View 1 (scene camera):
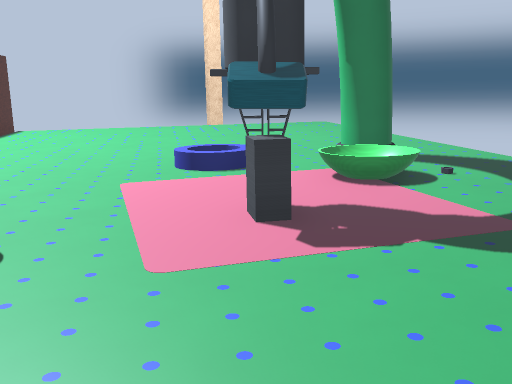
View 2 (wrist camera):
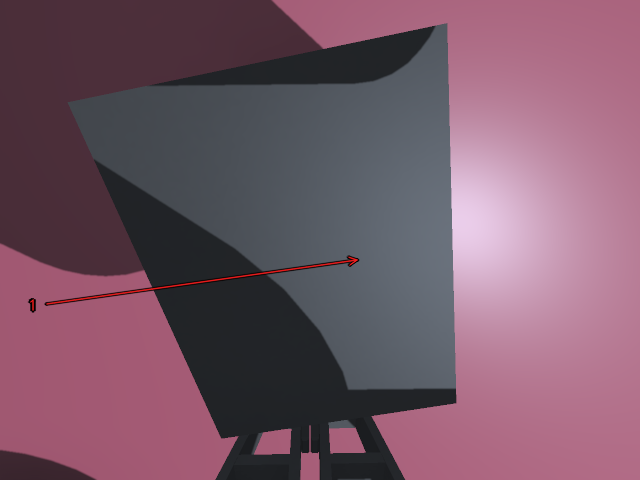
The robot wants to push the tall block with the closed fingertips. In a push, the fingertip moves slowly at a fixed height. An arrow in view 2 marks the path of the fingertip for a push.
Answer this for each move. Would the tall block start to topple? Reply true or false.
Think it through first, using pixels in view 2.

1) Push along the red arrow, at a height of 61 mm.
Center of mass: [307, 194]
Path: [46, 303] to [357, 260]
The push is 61 mm up, and the edge of the base is 15 mm past the center of mass.
Tipping takes table friction over about 0.2, and most tables have more.
Answer: true
